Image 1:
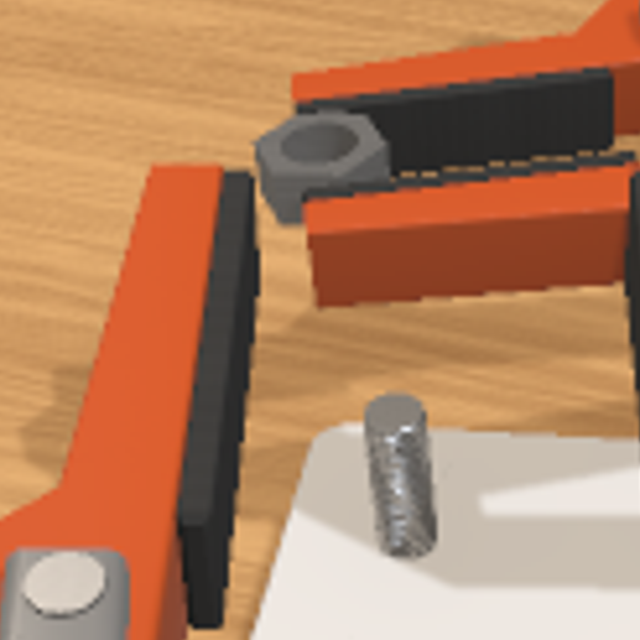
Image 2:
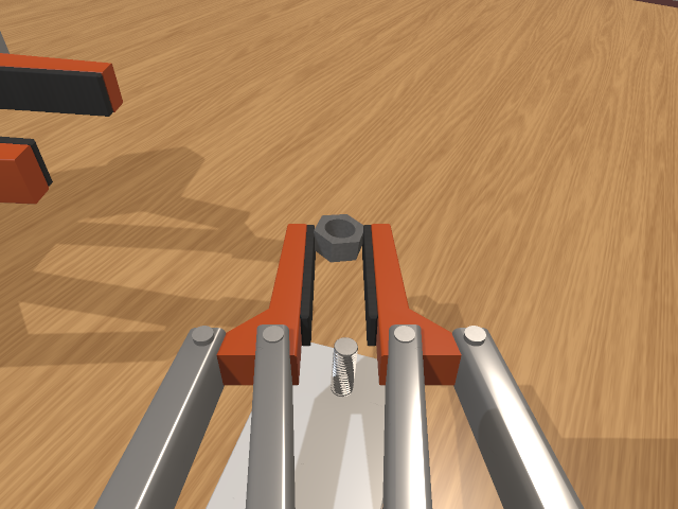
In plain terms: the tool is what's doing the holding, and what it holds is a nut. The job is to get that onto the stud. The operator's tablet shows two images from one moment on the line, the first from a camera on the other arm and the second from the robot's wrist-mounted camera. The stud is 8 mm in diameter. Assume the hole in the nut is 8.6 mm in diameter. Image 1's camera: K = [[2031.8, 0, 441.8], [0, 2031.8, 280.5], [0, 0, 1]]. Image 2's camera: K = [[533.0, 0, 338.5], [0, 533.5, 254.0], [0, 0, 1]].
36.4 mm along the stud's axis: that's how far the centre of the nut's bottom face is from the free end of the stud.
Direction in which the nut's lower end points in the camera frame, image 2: [-0.10, 0.77, 0.64]
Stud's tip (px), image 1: (394, 411)
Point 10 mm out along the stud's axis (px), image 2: (348, 324)
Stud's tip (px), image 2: (346, 346)
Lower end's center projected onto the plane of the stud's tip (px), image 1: (356, 443)
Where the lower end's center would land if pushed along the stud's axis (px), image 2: (331, 333)
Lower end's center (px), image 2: (337, 247)
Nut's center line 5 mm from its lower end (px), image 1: (321, 157)
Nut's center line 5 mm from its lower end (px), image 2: (339, 233)

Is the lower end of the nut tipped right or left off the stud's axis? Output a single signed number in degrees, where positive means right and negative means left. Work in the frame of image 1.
+0.1

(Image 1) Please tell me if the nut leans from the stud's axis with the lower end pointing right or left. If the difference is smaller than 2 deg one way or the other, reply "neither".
neither
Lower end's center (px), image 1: (326, 196)

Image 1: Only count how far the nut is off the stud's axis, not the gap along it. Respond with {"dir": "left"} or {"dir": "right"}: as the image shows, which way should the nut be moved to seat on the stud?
{"dir": "right"}

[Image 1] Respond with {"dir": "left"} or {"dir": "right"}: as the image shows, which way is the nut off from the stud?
{"dir": "left"}

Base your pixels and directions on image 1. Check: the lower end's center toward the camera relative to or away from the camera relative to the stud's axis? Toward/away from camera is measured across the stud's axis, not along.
Toward

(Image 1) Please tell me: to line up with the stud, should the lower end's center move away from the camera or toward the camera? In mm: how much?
Away, 5 mm
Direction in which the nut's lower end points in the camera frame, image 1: [0.07, 0.82, 0.57]

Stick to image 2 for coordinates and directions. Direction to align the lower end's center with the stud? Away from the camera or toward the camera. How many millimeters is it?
Toward, 5 mm
